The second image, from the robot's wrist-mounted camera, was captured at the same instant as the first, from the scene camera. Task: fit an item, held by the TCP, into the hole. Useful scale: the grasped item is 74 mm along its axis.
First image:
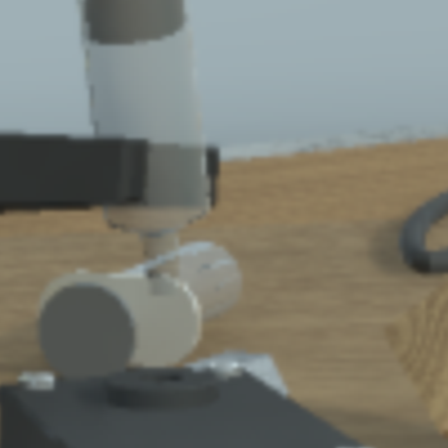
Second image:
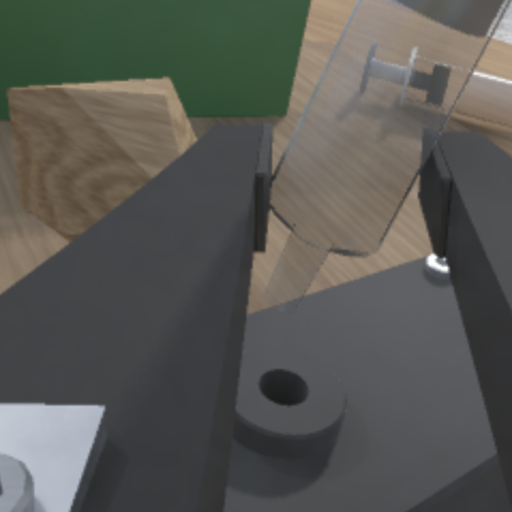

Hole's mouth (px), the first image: (160, 377)
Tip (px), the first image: (165, 291)
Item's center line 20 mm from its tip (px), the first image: (152, 175)
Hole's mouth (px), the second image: (283, 387)
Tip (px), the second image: (280, 300)
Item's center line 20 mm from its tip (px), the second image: (344, 175)
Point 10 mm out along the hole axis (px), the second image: (298, 325)
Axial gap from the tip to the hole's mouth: 13.6 mm
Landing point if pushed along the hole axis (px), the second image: (260, 385)
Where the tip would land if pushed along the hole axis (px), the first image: (166, 373)

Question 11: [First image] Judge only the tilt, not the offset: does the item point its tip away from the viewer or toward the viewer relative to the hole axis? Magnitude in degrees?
Away, 12 deg

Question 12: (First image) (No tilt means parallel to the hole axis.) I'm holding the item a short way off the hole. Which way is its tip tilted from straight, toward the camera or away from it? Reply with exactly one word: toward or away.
away

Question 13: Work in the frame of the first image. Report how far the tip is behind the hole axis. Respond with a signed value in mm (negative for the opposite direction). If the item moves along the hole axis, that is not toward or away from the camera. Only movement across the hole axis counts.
3.1

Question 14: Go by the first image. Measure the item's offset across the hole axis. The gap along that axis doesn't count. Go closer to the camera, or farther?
Closer.

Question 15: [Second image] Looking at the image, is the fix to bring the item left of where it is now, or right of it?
The fix is to bring it right.

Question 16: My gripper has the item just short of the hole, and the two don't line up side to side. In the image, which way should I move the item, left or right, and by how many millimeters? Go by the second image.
Right, 3.2 mm

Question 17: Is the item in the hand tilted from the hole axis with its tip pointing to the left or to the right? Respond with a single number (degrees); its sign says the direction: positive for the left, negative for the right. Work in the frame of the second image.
13

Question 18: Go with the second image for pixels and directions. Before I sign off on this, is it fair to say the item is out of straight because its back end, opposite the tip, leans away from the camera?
Yes

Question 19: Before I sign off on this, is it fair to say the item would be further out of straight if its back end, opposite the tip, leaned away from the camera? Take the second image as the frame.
Yes
